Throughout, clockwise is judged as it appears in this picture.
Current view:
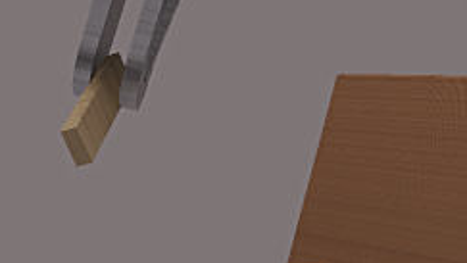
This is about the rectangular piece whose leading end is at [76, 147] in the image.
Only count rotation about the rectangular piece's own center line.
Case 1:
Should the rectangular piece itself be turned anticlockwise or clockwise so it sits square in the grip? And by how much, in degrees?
clockwise, 32°
